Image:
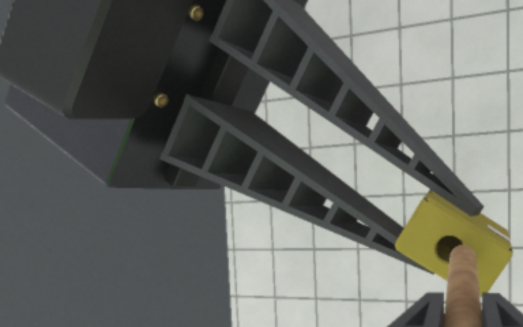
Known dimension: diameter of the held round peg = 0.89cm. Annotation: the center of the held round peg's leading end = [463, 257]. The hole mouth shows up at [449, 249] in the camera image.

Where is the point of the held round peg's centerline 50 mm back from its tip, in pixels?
[462, 316]

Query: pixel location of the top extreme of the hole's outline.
[449, 235]

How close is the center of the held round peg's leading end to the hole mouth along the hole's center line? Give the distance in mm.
Unclear when looking along the axis: about 0 to 8 mm. A look from the side would settle it.

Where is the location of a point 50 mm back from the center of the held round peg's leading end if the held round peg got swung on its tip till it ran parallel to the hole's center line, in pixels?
[454, 312]

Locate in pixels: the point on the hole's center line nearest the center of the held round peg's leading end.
[449, 250]

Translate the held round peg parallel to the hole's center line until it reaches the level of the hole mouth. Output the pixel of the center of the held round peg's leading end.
[463, 256]

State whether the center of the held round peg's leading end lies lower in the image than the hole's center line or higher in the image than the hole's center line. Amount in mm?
lower, 2.4 mm

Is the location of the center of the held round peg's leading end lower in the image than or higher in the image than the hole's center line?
lower

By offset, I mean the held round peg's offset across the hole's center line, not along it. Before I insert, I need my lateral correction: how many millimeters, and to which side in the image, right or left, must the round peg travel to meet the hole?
4.6 mm, left

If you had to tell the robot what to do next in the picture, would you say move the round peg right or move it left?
I'd say move it left.

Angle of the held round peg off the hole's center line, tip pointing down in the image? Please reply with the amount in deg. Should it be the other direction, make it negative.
-1
